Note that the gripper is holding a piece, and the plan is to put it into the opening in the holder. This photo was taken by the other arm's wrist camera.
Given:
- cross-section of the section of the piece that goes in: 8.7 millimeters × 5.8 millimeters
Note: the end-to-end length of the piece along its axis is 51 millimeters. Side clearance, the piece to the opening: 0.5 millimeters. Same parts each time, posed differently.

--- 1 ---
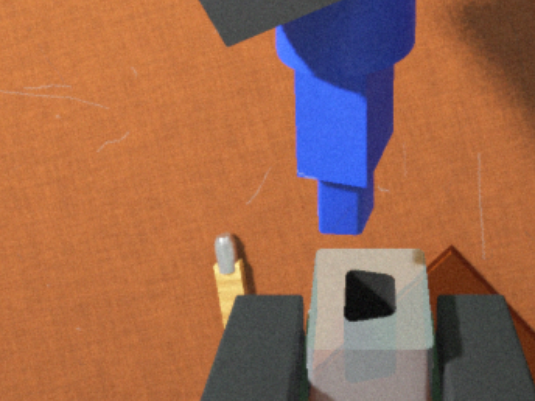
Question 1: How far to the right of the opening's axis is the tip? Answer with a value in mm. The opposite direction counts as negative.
-3.0
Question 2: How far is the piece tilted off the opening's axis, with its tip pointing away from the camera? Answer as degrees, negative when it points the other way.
-1
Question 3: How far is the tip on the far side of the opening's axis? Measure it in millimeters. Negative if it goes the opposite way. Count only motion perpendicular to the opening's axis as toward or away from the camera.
3.0
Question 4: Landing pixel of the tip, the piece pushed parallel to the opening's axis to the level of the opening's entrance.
[348, 279]

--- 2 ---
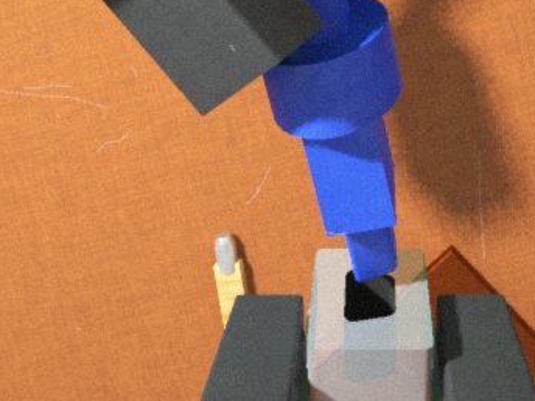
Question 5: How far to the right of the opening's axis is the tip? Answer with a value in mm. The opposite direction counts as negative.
0.9
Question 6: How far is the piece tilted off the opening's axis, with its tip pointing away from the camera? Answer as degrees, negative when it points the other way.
0
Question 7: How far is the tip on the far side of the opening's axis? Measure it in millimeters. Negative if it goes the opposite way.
3.8
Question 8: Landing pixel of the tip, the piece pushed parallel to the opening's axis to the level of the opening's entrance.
[376, 274]

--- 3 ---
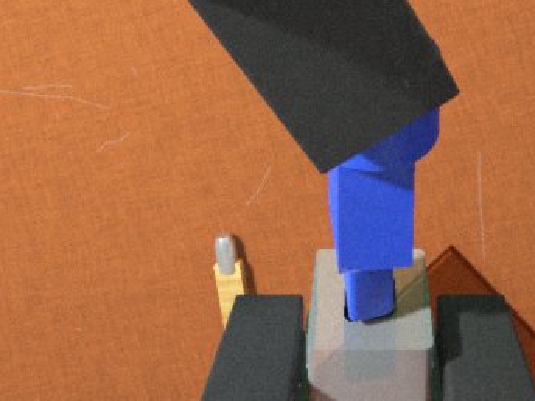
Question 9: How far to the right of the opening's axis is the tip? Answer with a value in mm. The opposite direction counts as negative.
-0.3
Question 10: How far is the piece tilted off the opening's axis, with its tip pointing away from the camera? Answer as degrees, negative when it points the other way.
0
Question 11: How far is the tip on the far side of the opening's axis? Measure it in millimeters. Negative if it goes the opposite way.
-1.8
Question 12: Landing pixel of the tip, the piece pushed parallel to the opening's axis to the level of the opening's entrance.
[368, 304]

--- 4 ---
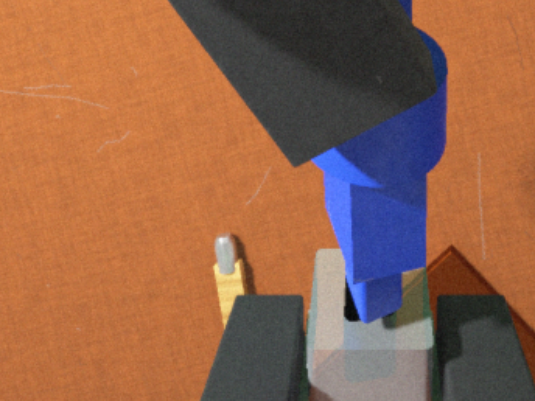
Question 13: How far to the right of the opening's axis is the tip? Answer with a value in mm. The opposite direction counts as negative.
0.6
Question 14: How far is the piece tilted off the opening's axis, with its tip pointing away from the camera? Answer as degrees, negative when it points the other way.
5
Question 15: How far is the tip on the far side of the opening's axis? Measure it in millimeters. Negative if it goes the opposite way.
-3.0
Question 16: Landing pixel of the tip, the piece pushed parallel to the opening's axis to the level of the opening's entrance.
[374, 310]

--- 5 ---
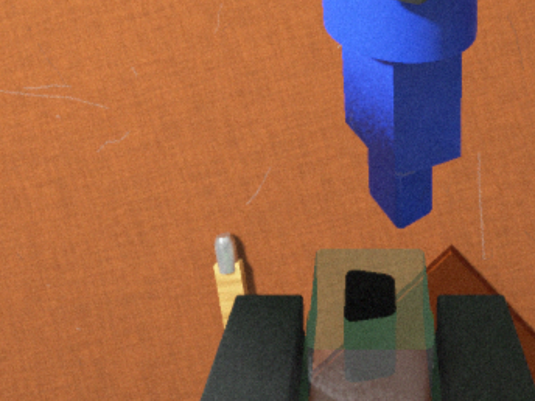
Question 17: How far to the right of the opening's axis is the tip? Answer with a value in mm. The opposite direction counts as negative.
4.2
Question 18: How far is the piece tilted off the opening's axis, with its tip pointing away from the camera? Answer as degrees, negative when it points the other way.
2
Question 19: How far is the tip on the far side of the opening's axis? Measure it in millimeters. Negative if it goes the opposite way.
-0.2
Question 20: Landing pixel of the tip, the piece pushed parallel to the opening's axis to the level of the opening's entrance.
[400, 296]

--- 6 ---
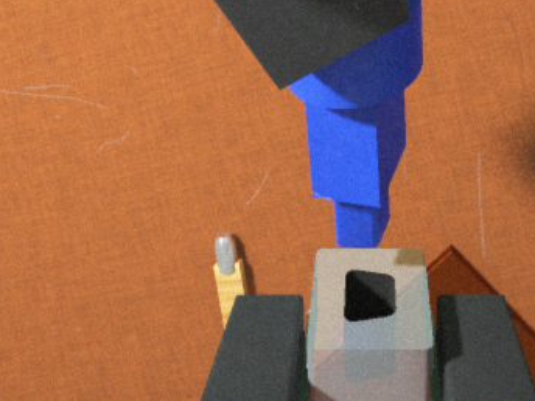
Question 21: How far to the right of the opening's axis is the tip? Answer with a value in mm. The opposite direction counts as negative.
-0.7
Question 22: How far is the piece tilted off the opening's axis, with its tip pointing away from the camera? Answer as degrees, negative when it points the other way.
3
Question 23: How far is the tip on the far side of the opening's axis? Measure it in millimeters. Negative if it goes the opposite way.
5.2
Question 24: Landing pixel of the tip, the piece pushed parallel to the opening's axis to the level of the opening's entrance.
[365, 268]

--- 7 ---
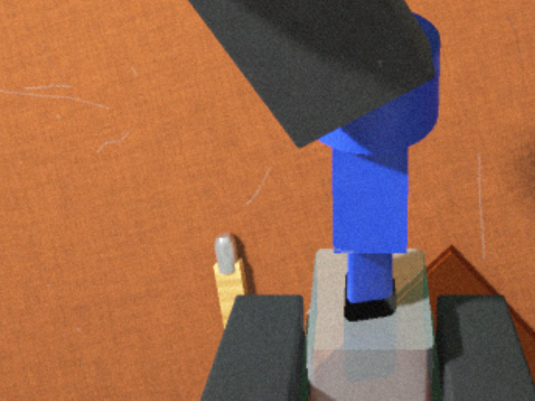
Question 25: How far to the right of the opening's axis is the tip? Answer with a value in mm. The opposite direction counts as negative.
0.0
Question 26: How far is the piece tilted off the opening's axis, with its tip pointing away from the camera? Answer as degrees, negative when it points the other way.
0
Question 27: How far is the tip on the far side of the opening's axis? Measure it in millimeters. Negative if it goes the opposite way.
0.0
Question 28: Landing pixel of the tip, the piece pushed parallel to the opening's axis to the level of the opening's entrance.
[370, 294]

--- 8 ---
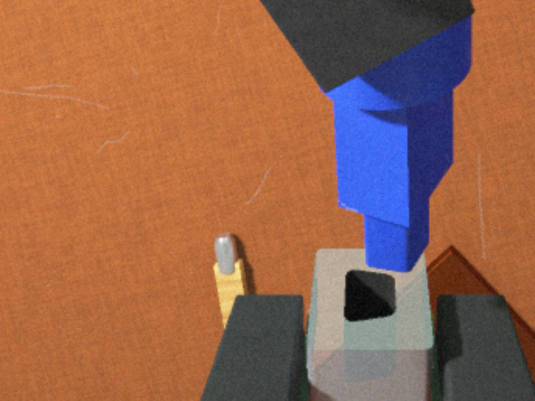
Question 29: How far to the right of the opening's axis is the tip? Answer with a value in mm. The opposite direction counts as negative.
3.9
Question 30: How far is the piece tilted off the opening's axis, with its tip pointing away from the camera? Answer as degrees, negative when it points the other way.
1
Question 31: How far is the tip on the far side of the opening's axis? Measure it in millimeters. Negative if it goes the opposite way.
-4.5
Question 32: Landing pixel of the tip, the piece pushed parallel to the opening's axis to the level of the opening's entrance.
[399, 319]
